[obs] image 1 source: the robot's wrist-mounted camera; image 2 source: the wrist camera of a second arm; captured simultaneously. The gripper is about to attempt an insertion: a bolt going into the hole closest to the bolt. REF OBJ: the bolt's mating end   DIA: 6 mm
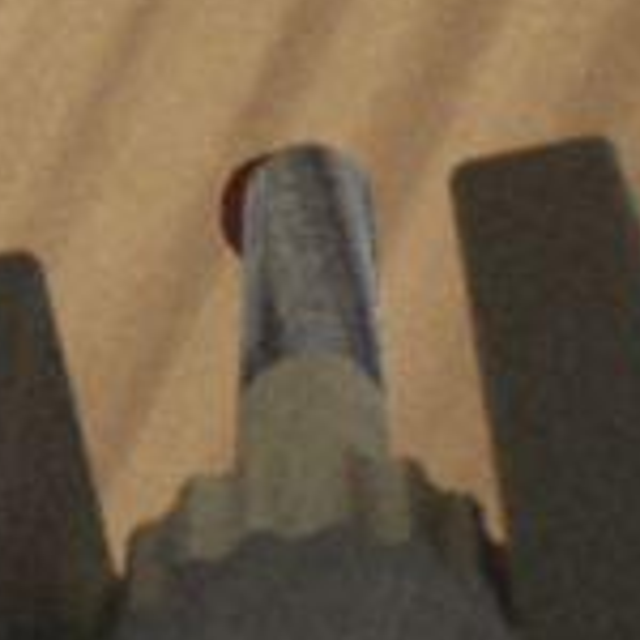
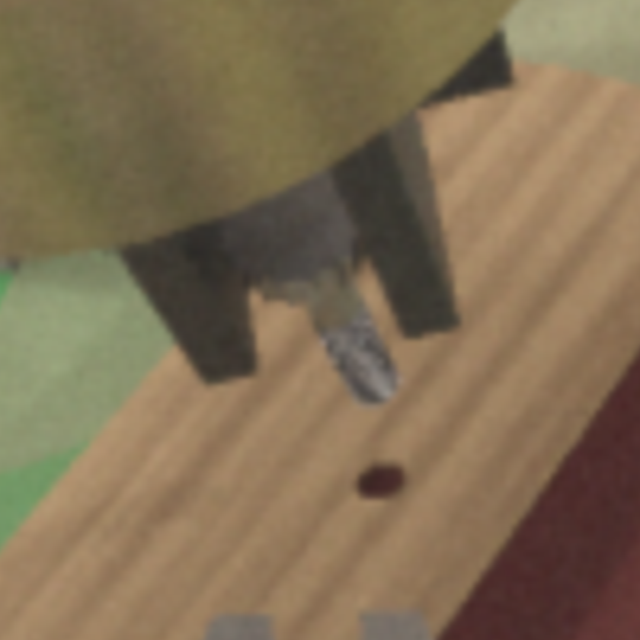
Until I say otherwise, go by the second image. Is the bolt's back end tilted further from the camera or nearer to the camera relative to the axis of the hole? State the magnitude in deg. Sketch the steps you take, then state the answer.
If it were straight, the bolt would be seen about 45° from end-on
It's seen about 26° from end-on
Its back end leans 45 - 26 = 19° nearer to the camera, so its tip points further from the camera
Answer: 19° nearer
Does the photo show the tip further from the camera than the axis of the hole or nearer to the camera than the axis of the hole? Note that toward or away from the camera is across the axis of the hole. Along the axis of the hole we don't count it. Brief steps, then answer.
Tip at (373, 383), hole at (378, 472)
Gap along the axis ≈ 12.7 mm
Pushed straight in, it lands at (397, 458)
Its miss has a component of 7.4 px further from the camera
Scale that way ≈ 6.53 px/mm
Offset = 7.4 / 6.53 = 1.1 mm
Answer: Further
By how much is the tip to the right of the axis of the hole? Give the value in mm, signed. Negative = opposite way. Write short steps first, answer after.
Tip at (373, 383), hole at (378, 472)
Gap along the axis ≈ 12.7 mm
Pushed straight in, it lands at (397, 458)
Its miss has a component of 23.1 px to the right
Scale that way ≈ 8.86 px/mm
Offset = 23.1 / 8.86 = 2.6 mm
Answer: 2.6
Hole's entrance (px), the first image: (277, 215)
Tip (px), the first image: (308, 199)
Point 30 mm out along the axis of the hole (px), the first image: (239, 291)
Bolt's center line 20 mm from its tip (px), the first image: (312, 418)
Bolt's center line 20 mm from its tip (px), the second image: (334, 304)
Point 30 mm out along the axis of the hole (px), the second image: (315, 285)
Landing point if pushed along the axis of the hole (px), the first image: (317, 177)
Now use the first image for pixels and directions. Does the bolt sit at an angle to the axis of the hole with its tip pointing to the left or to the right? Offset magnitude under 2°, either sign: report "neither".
Left
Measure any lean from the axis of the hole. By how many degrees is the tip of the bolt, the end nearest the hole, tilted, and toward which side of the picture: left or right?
2° to the left
